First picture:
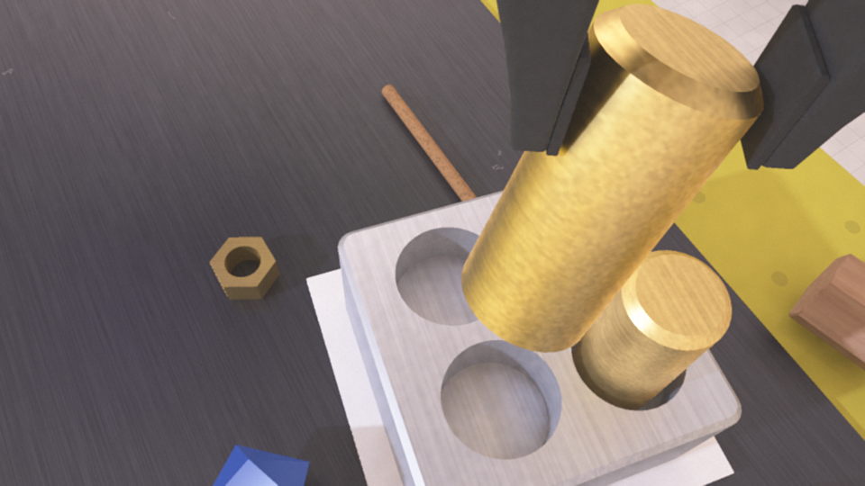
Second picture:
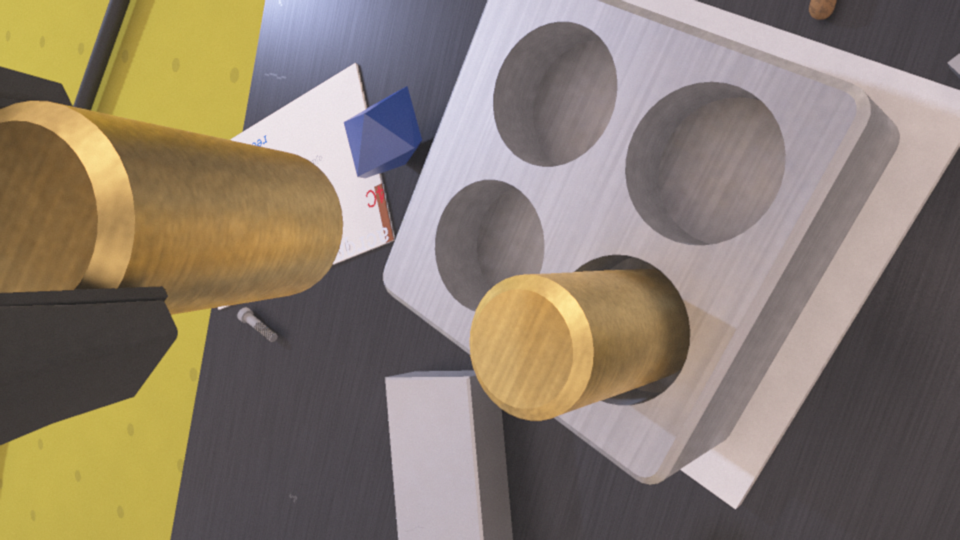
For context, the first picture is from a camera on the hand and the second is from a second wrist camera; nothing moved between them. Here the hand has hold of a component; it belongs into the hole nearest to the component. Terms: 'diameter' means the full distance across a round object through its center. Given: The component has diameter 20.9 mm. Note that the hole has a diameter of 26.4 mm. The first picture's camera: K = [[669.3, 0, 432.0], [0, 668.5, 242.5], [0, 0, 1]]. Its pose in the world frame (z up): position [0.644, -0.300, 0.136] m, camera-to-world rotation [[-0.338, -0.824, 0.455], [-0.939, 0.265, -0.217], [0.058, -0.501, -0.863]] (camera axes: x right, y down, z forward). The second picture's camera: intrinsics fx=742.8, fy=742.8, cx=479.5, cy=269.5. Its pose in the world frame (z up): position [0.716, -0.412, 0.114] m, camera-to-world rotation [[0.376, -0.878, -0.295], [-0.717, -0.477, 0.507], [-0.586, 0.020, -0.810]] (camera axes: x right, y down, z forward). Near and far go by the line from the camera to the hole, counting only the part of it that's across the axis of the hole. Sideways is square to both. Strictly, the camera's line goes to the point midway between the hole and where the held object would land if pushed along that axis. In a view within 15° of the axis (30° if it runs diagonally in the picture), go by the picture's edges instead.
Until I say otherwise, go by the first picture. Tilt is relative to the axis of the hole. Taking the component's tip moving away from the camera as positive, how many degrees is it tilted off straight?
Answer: -20°

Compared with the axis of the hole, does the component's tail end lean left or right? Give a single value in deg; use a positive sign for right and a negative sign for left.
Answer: 7

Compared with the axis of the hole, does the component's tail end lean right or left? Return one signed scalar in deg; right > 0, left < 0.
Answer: 7

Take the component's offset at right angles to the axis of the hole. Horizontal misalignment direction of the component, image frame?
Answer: left

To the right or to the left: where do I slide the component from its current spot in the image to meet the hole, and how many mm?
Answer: To the right, 4 mm

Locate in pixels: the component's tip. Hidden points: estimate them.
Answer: (519, 303)

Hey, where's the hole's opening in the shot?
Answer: (501, 397)

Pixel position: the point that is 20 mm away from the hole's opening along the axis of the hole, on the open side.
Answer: (516, 365)

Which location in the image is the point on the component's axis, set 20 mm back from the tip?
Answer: (579, 212)

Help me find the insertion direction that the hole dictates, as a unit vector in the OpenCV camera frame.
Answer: [-0.06, 0.50, 0.86]

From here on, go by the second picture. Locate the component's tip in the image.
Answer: (283, 224)

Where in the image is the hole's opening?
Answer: (486, 246)

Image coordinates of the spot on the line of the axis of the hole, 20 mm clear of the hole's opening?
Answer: (420, 246)

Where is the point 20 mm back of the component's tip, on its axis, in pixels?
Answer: (199, 222)

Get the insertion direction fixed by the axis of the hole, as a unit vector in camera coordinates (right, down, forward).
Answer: [0.59, -0.02, 0.81]

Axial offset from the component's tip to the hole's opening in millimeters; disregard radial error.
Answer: 48 mm

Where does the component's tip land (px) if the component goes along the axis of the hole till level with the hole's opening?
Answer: (475, 231)

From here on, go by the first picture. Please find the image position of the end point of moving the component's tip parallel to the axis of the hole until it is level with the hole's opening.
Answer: (482, 396)
